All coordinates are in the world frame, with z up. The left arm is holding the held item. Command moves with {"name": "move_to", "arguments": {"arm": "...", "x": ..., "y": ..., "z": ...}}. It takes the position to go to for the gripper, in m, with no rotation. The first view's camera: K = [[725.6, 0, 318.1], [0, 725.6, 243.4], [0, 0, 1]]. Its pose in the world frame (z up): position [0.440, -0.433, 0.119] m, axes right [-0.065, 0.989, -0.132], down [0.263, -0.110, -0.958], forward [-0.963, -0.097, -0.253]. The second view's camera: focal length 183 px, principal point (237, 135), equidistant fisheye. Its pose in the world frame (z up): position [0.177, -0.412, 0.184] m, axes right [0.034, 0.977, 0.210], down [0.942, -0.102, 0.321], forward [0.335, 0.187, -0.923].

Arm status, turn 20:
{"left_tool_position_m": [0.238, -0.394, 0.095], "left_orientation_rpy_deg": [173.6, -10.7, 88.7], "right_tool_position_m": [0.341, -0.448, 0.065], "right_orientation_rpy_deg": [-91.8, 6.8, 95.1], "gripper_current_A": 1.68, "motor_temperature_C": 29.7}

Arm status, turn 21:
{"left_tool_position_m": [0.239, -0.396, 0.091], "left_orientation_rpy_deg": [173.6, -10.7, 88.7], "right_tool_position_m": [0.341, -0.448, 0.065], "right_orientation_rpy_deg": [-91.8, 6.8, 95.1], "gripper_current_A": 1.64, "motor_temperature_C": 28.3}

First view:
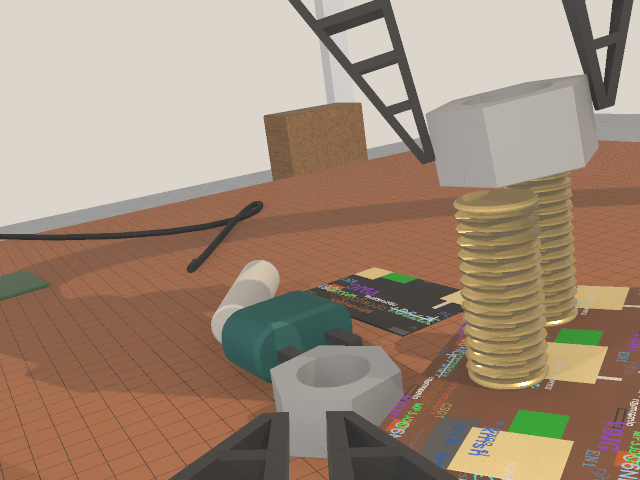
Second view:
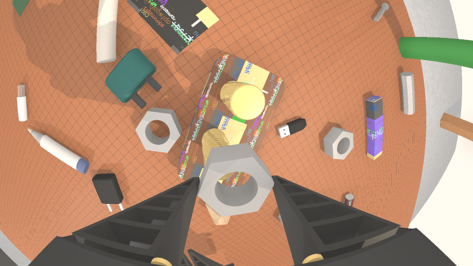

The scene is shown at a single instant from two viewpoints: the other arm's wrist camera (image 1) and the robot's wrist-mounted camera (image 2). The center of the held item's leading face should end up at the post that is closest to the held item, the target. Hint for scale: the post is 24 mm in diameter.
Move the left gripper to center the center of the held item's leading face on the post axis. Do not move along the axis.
{"name": "move_to", "arguments": {"arm": "left", "x": 0.238, "y": -0.403, "z": 0.091}}
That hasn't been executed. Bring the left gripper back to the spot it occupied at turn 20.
{"name": "move_to", "arguments": {"arm": "left", "x": 0.238, "y": -0.394, "z": 0.095}}
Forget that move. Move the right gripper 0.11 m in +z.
{"name": "move_to", "arguments": {"arm": "right", "x": 0.341, "y": -0.448, "z": 0.175}}
